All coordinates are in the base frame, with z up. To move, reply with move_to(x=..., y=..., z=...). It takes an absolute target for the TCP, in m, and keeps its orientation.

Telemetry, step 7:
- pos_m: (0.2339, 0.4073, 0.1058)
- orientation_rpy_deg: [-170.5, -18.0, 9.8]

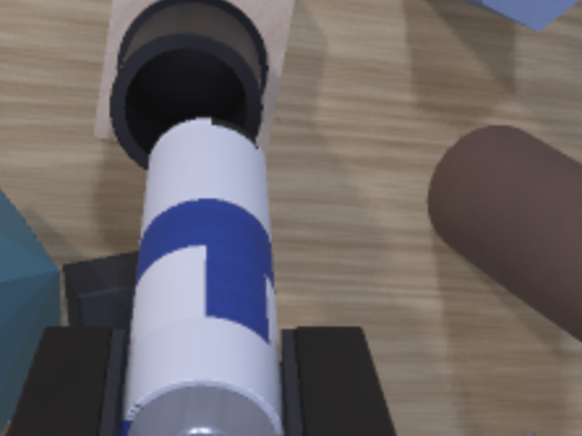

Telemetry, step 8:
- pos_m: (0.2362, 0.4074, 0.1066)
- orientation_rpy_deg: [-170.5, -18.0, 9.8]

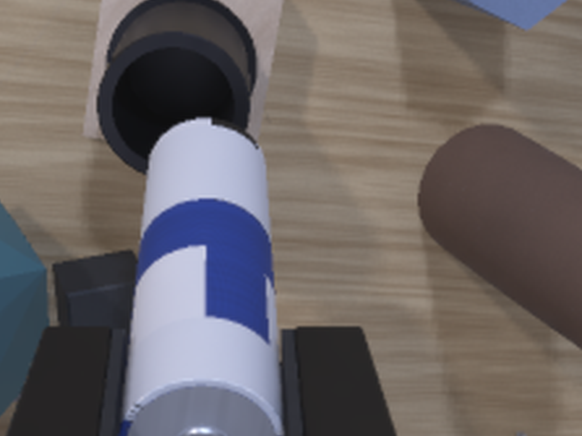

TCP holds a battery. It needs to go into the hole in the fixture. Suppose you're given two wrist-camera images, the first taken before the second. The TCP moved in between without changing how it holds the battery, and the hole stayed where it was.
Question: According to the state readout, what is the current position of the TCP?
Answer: (0.2362, 0.4074, 0.1066)

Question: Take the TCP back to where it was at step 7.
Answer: move_to(x=0.2339, y=0.4073, z=0.1058)
